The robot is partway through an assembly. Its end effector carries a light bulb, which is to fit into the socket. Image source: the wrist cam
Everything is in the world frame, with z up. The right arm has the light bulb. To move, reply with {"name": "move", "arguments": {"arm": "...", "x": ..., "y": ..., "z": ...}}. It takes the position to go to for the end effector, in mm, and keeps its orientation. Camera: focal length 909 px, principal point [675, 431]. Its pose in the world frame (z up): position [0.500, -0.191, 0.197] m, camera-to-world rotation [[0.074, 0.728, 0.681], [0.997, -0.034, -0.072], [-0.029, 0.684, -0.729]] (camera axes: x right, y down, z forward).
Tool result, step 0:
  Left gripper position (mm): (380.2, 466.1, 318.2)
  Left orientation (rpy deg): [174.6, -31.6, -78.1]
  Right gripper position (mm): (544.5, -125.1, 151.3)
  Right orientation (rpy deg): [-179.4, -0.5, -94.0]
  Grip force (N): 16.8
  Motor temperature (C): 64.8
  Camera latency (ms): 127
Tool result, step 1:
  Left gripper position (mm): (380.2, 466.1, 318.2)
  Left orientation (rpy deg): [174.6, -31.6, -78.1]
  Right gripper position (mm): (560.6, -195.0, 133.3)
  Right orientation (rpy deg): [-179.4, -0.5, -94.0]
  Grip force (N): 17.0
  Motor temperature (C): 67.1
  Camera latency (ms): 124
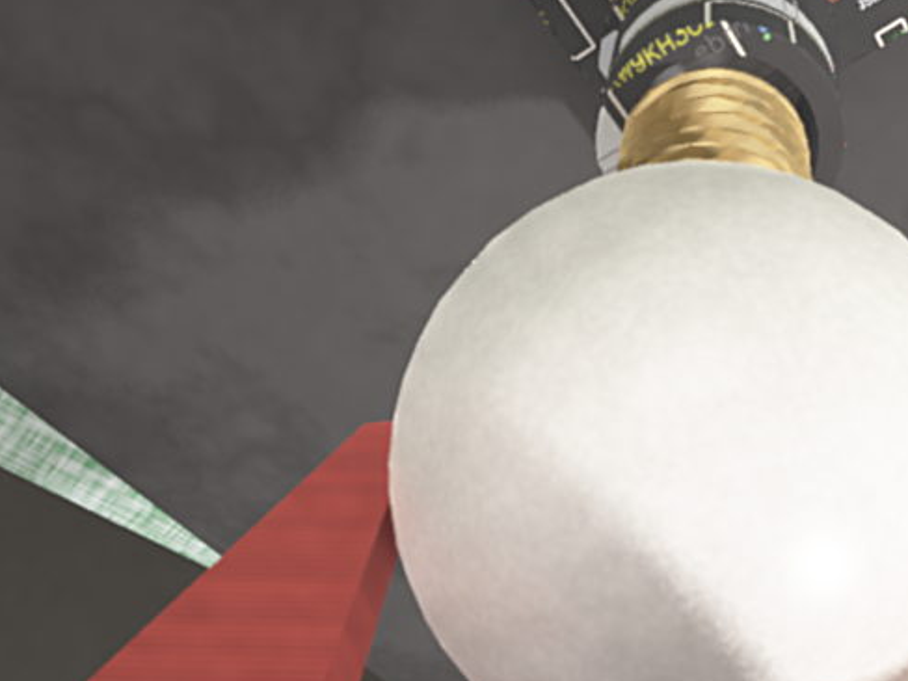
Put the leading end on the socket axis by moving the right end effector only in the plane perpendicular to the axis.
{"name": "move", "arguments": {"arm": "right", "x": 561.1, "y": -194.2, "z": 133.3}}
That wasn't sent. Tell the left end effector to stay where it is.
{"name": "move", "arguments": {"arm": "left", "x": 380.2, "y": 466.1, "z": 318.2}}
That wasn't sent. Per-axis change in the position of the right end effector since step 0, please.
(16.1, -69.9, -18.0)
